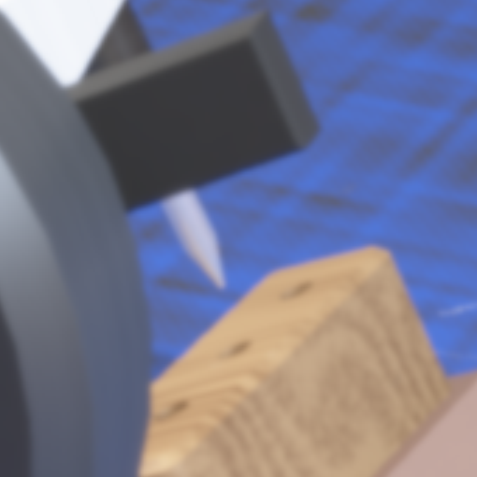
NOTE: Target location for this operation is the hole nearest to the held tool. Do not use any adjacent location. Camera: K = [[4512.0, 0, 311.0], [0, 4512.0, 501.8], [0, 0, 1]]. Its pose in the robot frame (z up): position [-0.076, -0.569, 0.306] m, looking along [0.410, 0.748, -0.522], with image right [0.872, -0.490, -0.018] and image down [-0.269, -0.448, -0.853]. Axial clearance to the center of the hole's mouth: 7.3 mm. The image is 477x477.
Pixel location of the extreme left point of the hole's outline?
(217, 357)
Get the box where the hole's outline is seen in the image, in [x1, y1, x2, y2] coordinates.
[217, 340, 252, 358]
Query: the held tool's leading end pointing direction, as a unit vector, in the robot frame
[0.28, -0.32, -0.90]
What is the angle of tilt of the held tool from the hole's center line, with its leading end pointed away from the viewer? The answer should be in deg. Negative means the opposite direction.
3
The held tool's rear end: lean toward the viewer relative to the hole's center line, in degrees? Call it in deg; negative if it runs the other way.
3
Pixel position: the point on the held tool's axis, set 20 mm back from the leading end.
(143, 128)
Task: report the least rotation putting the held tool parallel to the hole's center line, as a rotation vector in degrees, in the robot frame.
[-2, 2, -1]
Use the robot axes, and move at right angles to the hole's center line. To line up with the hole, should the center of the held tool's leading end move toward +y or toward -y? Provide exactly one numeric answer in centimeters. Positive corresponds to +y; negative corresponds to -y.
0.12
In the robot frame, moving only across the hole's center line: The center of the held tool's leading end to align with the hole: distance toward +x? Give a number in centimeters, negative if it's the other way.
-0.11
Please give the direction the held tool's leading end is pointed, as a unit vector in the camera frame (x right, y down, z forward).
[0.42, 0.84, 0.35]
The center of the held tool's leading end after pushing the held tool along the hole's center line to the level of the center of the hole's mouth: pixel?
(249, 345)
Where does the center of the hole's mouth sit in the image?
(235, 349)
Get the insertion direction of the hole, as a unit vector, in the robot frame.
[0.24, -0.36, -0.90]
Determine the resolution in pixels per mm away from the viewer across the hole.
2.4
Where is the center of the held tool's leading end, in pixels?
(222, 286)
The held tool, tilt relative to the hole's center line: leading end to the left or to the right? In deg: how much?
1° right
